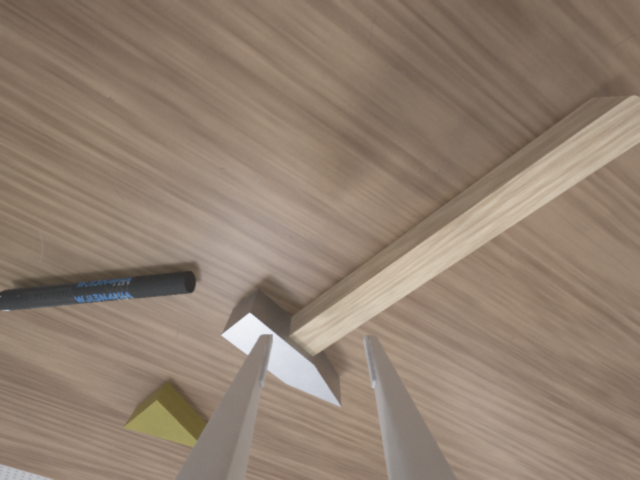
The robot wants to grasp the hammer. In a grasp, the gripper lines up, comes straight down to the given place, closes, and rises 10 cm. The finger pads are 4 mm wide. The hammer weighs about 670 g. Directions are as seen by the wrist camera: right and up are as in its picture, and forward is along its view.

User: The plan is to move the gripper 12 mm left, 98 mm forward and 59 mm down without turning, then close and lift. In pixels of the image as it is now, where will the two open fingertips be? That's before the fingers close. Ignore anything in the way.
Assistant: (278, 368) and (329, 368)

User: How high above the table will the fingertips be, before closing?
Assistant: 17 mm

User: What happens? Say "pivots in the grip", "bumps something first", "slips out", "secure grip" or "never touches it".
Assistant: pivots in the grip
